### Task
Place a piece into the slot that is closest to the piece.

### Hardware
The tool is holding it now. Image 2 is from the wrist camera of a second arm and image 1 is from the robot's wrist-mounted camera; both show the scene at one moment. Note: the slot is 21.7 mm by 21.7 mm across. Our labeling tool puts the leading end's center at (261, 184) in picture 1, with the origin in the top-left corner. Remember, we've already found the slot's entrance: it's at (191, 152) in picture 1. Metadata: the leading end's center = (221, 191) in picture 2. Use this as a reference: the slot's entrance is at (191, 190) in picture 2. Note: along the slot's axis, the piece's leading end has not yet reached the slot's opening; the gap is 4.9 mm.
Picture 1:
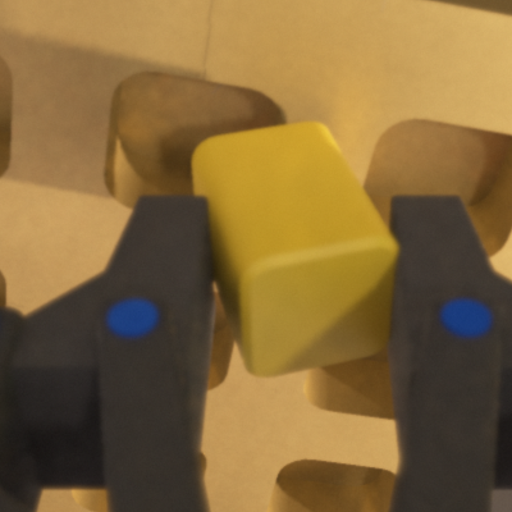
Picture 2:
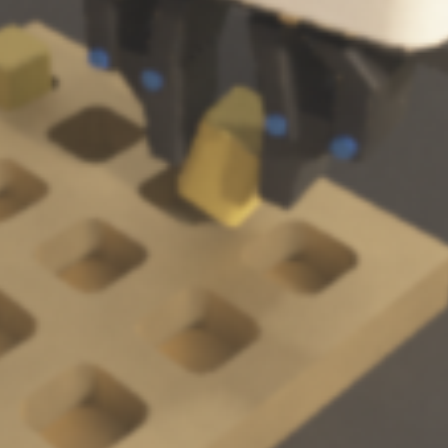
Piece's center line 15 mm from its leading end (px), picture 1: (296, 257)
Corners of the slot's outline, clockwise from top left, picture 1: (114, 64), (290, 95), (260, 230), (100, 205)
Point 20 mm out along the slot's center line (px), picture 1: (176, 250)
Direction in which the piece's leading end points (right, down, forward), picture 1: [-0.29, -0.59, 0.75]
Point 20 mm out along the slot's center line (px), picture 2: (192, 124)
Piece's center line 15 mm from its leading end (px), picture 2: (239, 149)
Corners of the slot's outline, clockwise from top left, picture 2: (128, 190), (189, 153), (254, 191), (193, 231)
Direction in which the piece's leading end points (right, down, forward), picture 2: [-0.17, 0.71, 0.69]
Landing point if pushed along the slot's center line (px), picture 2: (220, 207)
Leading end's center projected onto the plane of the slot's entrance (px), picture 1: (263, 162)

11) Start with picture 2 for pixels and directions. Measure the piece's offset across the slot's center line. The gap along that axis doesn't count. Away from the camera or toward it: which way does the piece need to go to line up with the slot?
away

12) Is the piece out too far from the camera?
No

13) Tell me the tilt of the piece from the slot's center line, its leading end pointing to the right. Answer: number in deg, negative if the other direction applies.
-14.6

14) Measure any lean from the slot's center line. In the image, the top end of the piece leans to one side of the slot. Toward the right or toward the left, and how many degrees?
Toward the right, 14.6°

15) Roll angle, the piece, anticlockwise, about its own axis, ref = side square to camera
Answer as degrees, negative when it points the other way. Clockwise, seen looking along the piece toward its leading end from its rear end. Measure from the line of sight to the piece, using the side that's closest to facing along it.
-15.2

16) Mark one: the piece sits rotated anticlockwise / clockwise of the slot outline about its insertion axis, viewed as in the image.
anticlockwise

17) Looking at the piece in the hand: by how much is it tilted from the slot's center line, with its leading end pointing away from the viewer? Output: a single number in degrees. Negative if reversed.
8.9

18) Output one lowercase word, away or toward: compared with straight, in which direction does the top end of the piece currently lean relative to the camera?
toward
